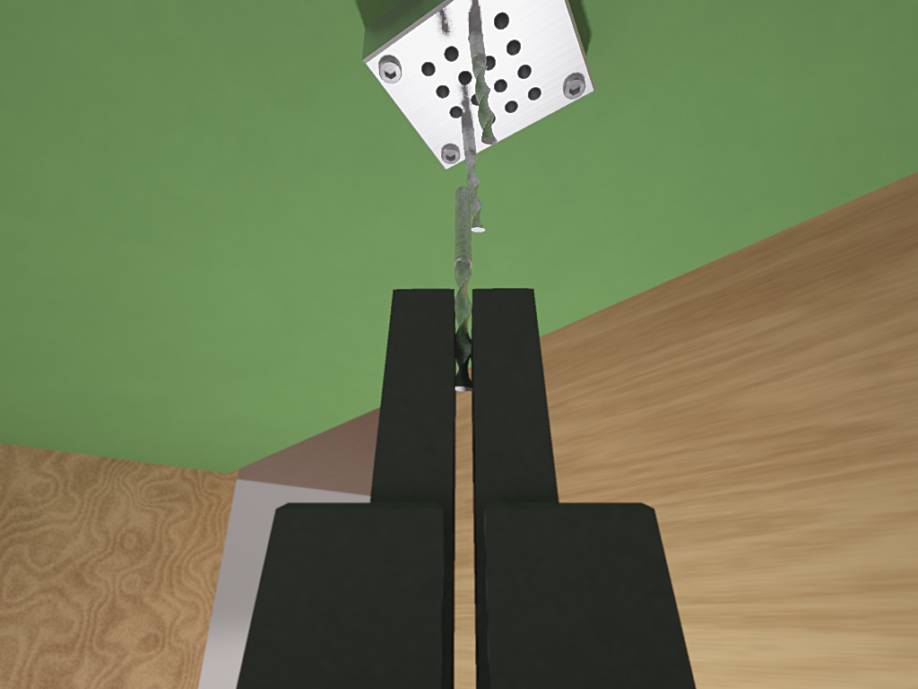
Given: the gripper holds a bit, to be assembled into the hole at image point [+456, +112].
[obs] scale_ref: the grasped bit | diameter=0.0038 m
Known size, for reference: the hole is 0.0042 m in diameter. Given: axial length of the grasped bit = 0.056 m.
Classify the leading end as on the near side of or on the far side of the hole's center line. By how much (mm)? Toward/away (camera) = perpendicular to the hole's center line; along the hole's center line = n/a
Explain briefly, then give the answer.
Leading end at [462, 191], hole at [456, 112]
Gap along the axis ≈ 39.6 mm
Pushed straight in, it lands at [455, 96]
Its miss has a component of 15.6 px to the near side
Scale that way ≈ 3.2 px/mm
Offset = 15.6 / 3.2 = 4.9 mm
Final answer: Near side, 4.9 mm
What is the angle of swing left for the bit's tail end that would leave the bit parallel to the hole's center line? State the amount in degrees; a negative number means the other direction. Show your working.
Leading end at [462, 191]
50 mm back along its center line: [463, 362]
If it were straight, that would be at [477, 371]
The difference has a component of 13.2 px left
At about 5.2 px/mm, that's 13.2 / 5.2 = 2.5 mm
Its tail end leans asin(2.5 / 50) = 3° that way, so its leading end points right
Final answer: -3
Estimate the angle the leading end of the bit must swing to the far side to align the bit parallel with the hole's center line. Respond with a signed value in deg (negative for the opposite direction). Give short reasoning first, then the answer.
Leading end at [462, 191]
50 mm back along its center line: [463, 362]
If it were straight, that would be at [477, 371]
The difference has a component of 9.2 px to the near side
At about 2.28 px/mm, that's 9.2 / 2.28 = 4.0 mm
Its tail end leans asin(4.0 / 50) = 5° that way, so its leading end points to the far side
Final answer: -5
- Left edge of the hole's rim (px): [449, 112]
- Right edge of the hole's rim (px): [462, 111]
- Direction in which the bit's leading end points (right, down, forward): [0.00, -0.83, 0.55]
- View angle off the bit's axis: 38 degrees
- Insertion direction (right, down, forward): [-0.05, -0.87, 0.48]
